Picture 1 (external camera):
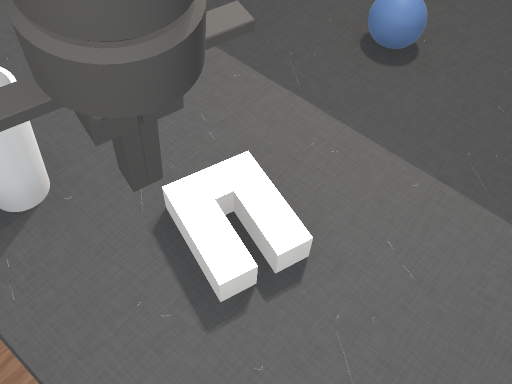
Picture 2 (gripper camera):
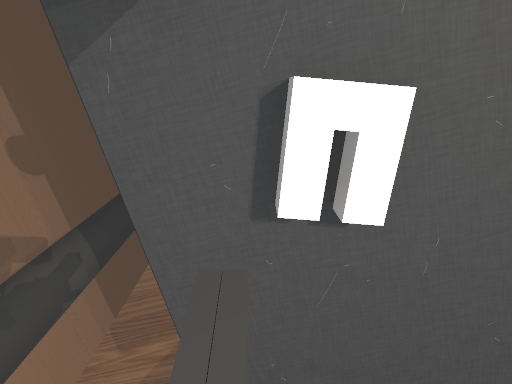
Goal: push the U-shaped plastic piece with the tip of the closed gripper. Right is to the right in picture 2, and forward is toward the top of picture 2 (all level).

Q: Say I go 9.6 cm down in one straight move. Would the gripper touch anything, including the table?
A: No.
